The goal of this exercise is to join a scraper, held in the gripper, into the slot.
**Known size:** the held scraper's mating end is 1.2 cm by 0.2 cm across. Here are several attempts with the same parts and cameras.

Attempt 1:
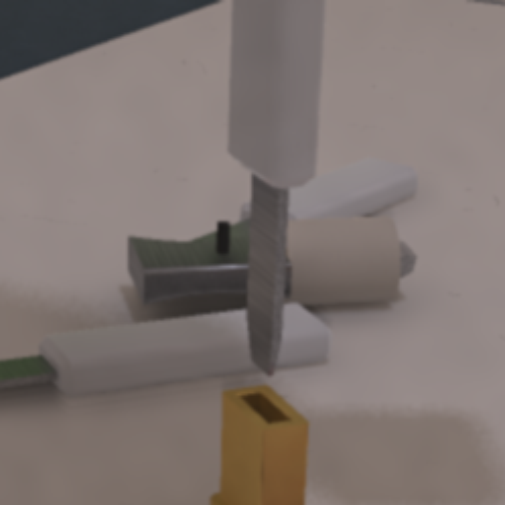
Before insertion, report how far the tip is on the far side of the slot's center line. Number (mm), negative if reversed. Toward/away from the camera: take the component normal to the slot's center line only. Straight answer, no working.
-0.8

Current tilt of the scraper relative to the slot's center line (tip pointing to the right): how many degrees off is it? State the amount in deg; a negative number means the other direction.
-1
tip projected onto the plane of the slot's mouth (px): [260, 408]

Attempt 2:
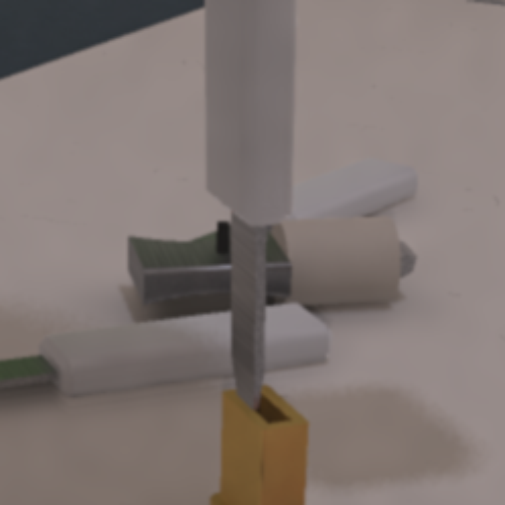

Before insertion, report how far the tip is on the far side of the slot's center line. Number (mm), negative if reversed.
-4.6

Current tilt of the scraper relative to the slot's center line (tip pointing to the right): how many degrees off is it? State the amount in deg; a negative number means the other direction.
+1
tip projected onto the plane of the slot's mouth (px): [246, 415]

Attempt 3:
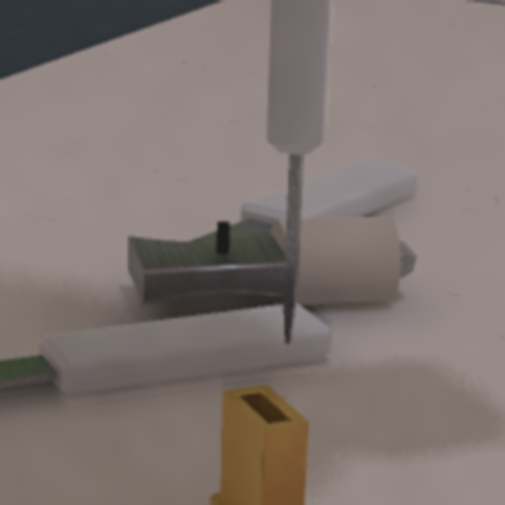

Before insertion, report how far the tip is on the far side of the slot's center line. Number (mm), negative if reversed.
+3.6

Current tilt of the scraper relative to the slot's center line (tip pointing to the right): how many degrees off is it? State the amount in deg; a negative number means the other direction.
0
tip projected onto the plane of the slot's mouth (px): [286, 400]

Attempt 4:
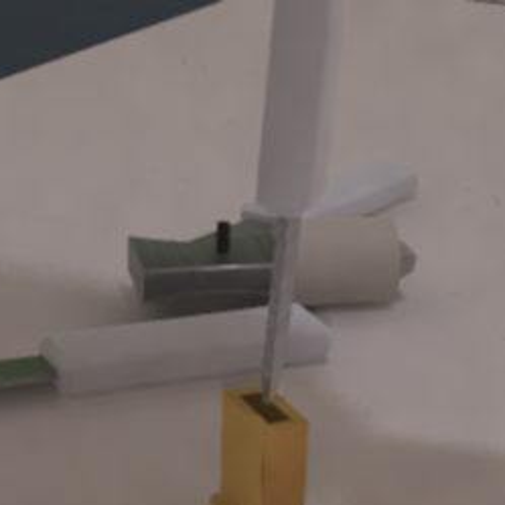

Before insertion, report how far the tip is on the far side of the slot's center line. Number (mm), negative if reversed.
-1.2

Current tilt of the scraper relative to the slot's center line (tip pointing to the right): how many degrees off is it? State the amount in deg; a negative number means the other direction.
-4
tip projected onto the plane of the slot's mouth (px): [270, 409]

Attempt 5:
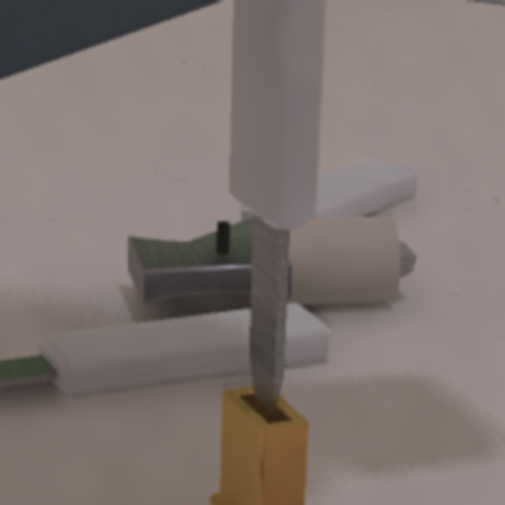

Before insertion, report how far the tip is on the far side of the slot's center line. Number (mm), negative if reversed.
0.0

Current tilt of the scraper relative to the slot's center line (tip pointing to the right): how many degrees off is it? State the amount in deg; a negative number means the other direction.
0
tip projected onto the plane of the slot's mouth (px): [264, 406]

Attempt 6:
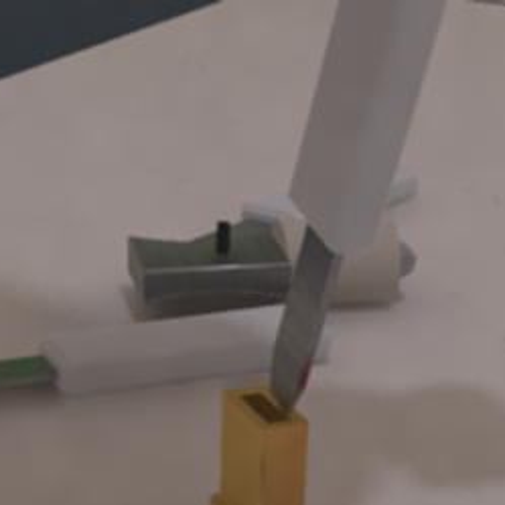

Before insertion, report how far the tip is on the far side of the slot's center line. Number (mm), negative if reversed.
-0.3

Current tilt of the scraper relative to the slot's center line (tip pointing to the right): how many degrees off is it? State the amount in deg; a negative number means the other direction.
-11
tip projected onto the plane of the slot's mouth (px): [279, 407]

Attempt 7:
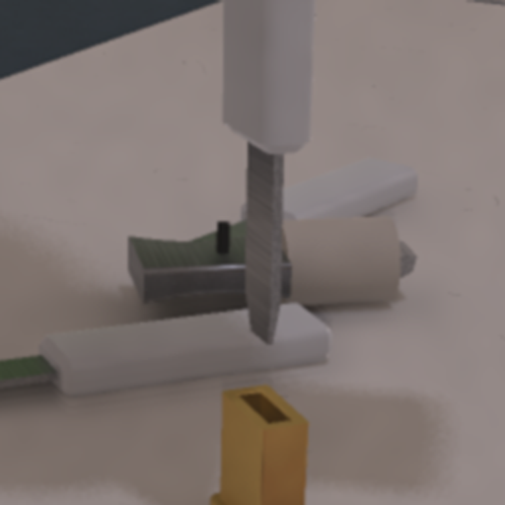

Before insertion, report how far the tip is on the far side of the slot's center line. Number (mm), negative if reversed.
+2.3

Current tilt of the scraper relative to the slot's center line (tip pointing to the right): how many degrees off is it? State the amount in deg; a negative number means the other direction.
+1
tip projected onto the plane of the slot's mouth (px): [259, 401]

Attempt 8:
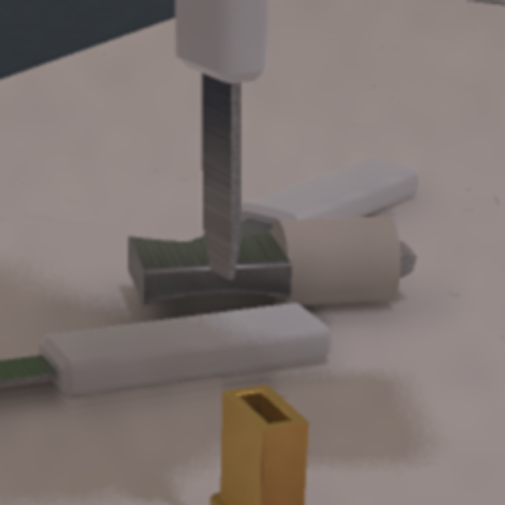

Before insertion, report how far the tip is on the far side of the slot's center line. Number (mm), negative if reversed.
+9.0

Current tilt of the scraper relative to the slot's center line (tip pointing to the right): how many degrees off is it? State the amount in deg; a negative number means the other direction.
+1
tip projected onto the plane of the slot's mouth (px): [219, 387]
